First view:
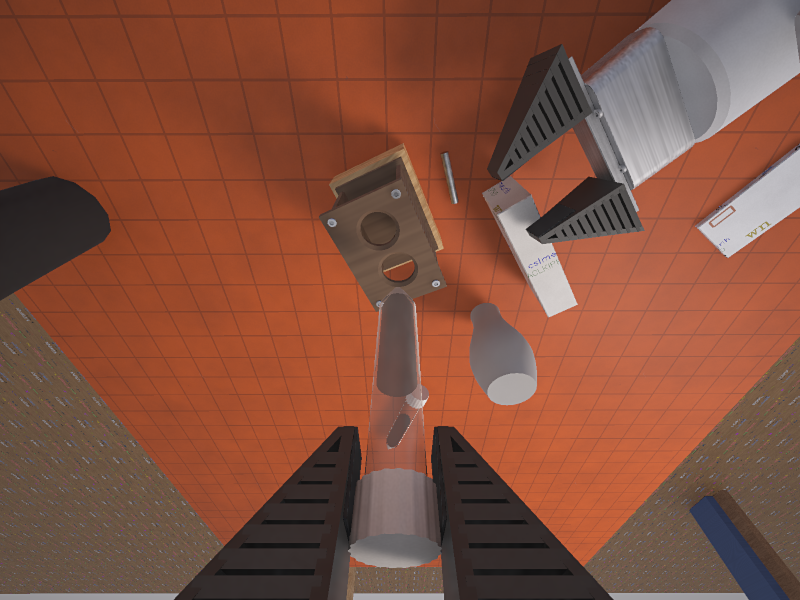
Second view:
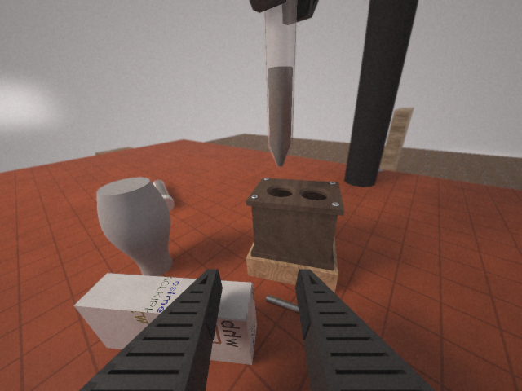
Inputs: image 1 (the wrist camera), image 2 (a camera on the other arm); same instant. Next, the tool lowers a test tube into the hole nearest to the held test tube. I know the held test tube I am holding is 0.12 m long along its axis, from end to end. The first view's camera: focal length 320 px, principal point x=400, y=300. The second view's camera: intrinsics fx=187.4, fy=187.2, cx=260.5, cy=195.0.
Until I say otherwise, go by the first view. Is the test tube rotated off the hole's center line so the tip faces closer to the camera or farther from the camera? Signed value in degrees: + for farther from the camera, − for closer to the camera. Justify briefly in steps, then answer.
If it were straight, the test tube would be seen about 33° from end-on
It's seen about 33° from end-on
Its tail end leans 33 - 33 = 0°
So: 0
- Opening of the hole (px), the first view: x=398, y=270
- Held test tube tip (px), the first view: x=397, y=290
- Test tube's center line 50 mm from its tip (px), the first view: x=397, y=354
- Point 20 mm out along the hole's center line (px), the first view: x=397, y=287
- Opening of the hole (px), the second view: x=280, y=190
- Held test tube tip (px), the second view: x=280, y=166
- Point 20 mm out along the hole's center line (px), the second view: x=281, y=168
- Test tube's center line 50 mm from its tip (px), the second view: x=280, y=96
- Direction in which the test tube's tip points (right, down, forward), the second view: [0.04, 0.89, 0.45]
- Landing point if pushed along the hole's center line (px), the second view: x=280, y=190
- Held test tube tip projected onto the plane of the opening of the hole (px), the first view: x=398, y=271
